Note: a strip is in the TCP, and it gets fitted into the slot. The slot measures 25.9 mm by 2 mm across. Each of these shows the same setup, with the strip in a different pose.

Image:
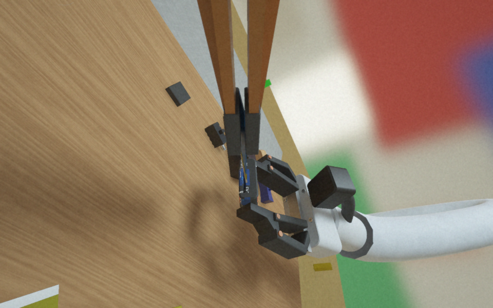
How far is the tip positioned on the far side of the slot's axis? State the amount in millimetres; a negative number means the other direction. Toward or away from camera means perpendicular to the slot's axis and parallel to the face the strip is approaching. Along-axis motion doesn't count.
-8.1
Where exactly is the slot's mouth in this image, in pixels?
(244, 179)
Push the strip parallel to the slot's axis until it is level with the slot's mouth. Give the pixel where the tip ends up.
(244, 187)

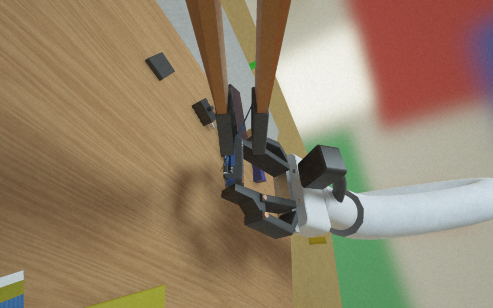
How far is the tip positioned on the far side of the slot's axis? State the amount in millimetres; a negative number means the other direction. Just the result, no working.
-5.5
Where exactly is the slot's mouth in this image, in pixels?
(229, 159)
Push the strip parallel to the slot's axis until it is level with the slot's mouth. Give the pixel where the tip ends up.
(228, 165)

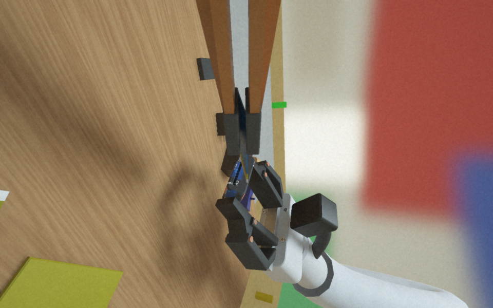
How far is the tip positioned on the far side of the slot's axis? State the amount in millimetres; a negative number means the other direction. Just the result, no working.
-8.3
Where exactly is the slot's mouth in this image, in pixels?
(237, 172)
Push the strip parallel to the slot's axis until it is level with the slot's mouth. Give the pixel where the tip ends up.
(237, 181)

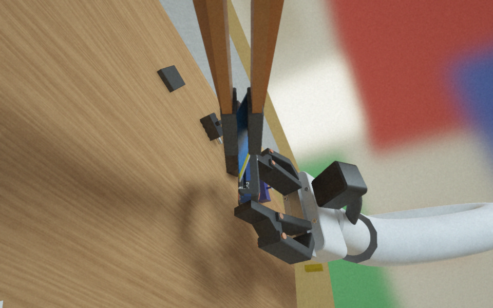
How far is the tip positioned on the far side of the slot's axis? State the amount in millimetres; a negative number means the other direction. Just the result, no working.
+0.2
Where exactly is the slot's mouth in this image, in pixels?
(244, 173)
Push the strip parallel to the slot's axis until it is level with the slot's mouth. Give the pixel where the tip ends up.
(244, 173)

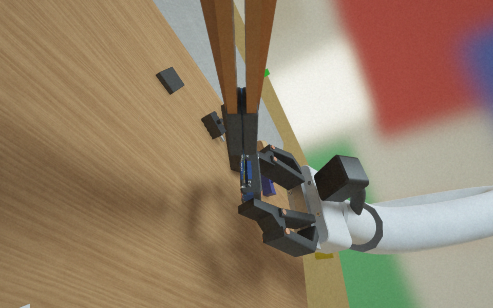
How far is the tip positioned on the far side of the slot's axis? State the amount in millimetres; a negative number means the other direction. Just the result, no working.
-2.1
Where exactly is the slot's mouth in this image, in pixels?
(246, 172)
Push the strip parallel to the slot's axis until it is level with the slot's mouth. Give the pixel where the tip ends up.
(244, 174)

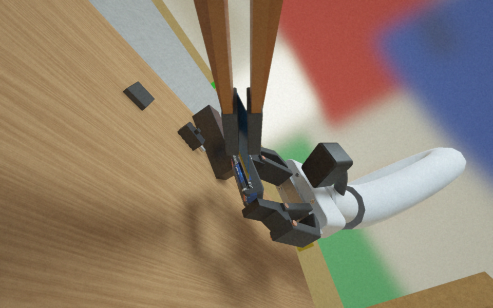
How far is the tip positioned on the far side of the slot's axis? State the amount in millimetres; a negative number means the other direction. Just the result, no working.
0.0
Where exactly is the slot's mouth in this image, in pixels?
(243, 174)
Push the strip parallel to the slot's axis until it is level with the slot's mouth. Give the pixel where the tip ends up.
(243, 174)

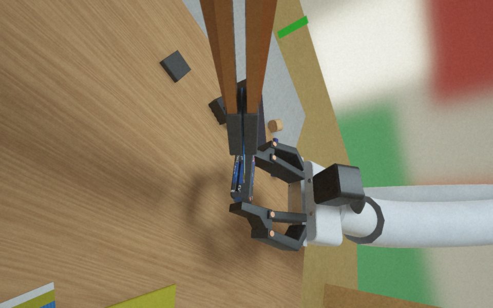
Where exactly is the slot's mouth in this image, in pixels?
(238, 176)
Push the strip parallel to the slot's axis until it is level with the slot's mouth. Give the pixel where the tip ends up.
(246, 175)

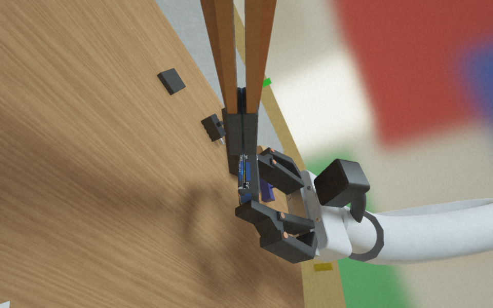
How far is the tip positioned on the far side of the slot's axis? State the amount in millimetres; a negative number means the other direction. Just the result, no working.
0.0
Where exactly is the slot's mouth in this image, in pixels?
(244, 173)
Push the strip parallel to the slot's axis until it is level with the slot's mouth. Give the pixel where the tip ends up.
(244, 173)
